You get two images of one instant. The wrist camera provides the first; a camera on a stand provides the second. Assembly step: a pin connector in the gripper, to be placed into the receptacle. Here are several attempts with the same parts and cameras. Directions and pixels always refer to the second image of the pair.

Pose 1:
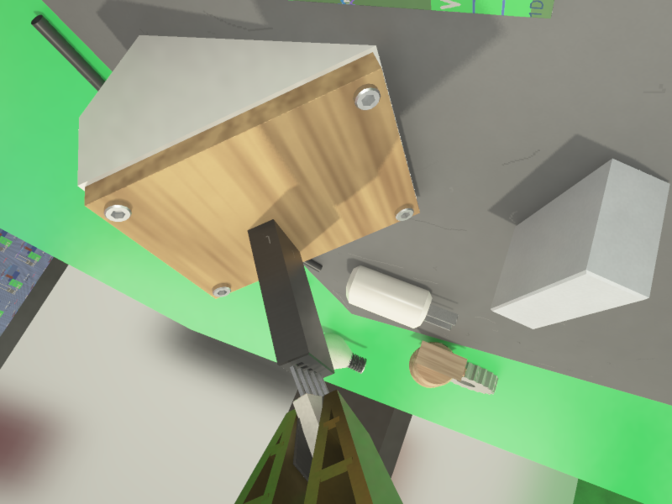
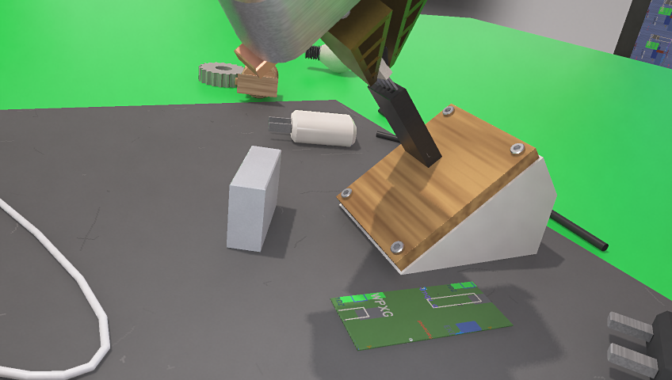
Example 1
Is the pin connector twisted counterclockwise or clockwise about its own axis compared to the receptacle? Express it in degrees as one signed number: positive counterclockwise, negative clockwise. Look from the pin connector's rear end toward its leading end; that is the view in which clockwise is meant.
12
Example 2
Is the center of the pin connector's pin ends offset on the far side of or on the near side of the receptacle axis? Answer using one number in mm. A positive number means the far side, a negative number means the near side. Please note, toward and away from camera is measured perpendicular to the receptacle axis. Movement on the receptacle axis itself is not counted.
-2.2
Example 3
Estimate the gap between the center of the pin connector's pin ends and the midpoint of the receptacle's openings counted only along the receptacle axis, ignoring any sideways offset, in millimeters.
0.7 mm

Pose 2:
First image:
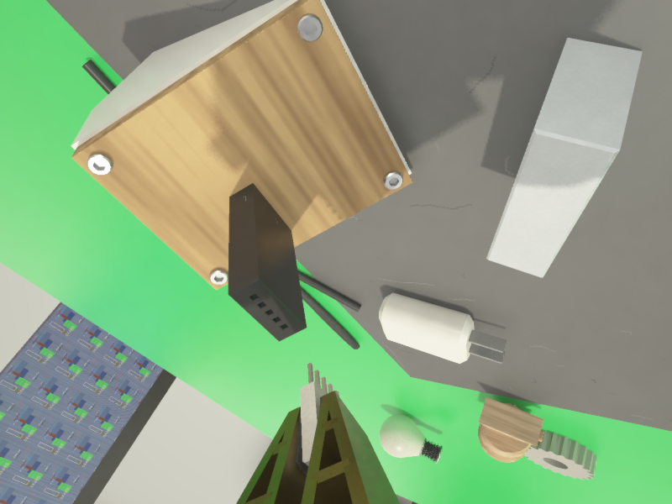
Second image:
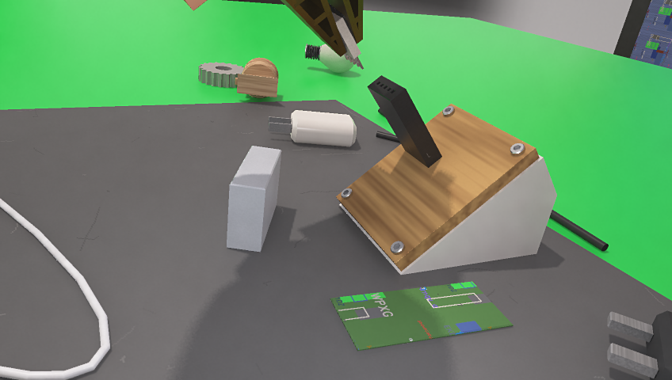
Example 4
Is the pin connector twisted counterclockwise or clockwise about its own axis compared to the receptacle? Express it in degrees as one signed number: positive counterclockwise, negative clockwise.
3
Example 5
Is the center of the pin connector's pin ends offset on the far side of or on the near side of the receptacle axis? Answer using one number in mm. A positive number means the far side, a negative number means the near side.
26.2
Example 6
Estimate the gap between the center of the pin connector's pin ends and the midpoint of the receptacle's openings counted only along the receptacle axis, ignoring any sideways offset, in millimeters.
5.5 mm
